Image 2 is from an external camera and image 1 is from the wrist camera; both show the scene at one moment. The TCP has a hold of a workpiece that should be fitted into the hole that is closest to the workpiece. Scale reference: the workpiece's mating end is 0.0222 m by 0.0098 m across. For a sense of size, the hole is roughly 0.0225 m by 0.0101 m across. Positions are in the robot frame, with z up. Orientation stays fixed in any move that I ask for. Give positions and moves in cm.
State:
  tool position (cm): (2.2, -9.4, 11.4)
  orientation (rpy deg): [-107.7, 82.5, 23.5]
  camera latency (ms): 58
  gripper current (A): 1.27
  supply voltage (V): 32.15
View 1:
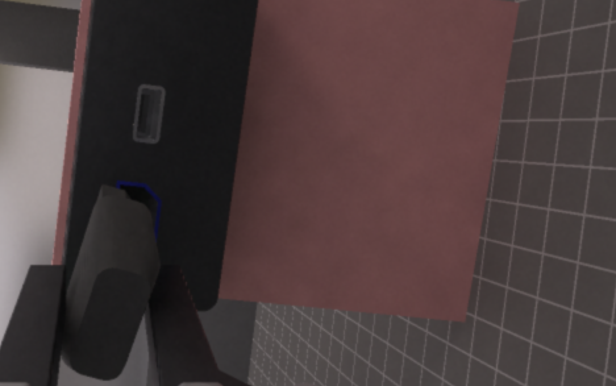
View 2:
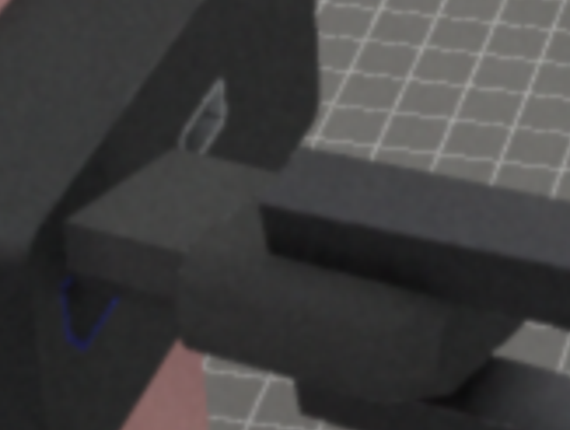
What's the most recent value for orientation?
[-107.7, 82.5, 23.5]
